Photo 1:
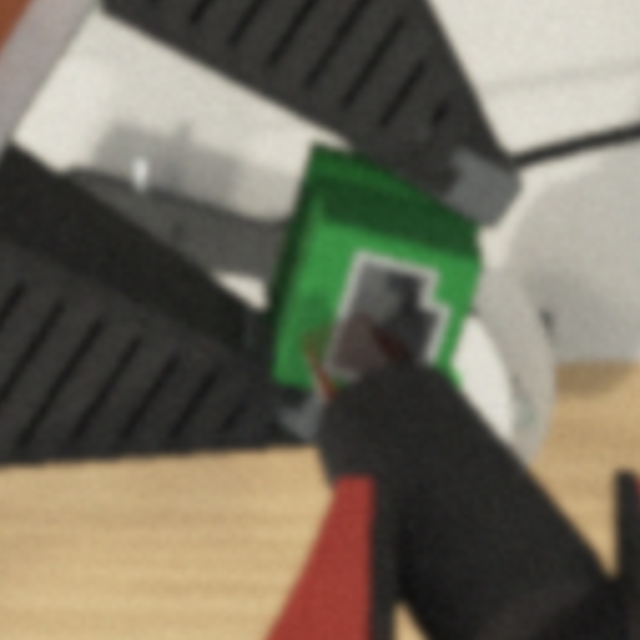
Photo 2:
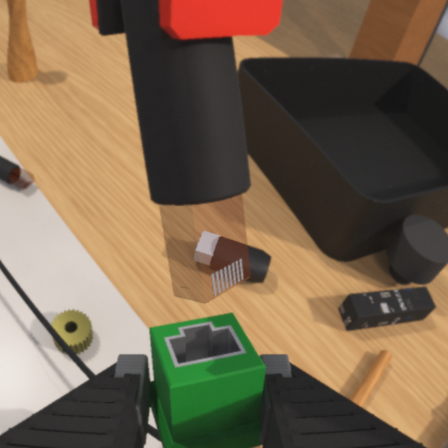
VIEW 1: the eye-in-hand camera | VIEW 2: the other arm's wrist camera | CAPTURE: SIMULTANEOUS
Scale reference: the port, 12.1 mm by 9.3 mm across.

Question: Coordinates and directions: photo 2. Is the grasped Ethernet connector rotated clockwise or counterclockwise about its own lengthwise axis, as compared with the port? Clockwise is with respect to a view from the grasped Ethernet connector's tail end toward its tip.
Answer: counterclockwise
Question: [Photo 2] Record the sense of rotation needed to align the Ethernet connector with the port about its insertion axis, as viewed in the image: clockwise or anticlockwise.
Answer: clockwise
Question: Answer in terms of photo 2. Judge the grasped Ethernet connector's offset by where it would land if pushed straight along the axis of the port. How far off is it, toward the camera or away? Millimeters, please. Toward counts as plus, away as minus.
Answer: +3.3 mm
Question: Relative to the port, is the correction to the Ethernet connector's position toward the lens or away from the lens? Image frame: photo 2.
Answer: Away from the lens
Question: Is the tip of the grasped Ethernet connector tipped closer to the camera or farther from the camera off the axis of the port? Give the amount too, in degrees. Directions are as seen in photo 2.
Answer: 11.8° closer
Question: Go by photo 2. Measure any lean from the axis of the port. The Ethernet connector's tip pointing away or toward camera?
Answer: toward
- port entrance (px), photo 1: (380, 322)
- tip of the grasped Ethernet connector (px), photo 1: (348, 374)
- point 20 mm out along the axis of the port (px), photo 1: (386, 400)
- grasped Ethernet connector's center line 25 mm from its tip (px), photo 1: (426, 483)
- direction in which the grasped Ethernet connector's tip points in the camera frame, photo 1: [-0.27, -0.25, 0.93]
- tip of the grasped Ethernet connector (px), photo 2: (213, 286)
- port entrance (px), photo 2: (204, 345)
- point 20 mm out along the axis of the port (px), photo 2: (205, 251)
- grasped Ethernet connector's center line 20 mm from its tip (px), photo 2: (196, 162)
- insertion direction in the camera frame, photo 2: [-0.01, 0.83, 0.56]
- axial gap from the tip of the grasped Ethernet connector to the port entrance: 15.4 mm
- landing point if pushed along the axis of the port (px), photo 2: (211, 357)
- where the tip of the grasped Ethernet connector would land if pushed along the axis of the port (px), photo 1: (345, 315)
